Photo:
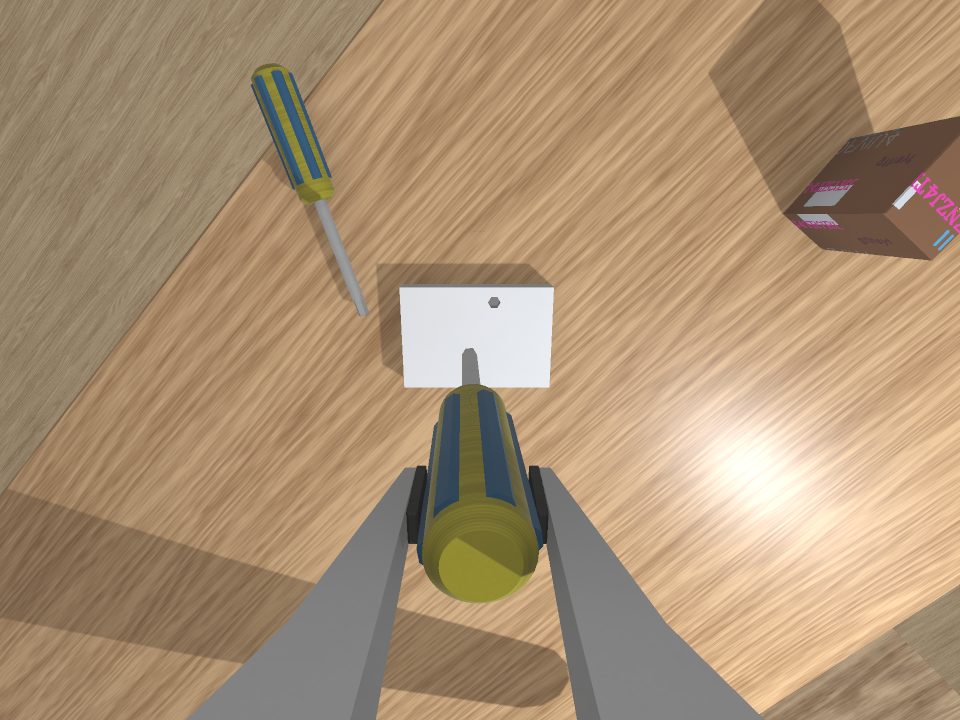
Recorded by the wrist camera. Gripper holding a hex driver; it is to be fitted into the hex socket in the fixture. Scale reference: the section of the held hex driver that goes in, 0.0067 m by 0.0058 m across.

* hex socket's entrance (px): (494, 302)
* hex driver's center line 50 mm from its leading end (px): (471, 391)
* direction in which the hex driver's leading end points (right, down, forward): [-0.04, -0.27, 0.96]
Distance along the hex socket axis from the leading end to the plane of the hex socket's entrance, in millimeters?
Unclear from nearly end-on: probably 52 to 82 mm. A side view would settle it.
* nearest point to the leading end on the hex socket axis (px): (499, 333)
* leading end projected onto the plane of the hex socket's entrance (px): (472, 318)
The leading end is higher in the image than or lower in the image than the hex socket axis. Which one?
lower
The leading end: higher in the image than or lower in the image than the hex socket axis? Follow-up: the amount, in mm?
lower, 9.5 mm
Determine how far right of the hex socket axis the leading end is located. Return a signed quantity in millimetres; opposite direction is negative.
-13.1
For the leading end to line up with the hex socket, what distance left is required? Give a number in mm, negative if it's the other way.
-13.1
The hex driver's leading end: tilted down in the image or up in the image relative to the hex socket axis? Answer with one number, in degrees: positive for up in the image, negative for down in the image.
-1
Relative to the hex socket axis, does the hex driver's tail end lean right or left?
right
